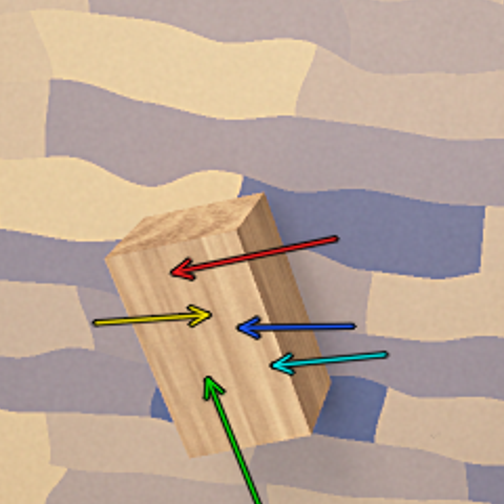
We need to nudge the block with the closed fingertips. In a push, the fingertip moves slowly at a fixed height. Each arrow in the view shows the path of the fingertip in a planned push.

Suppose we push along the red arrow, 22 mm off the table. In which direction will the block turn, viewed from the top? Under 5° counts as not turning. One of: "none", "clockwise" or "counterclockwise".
counterclockwise
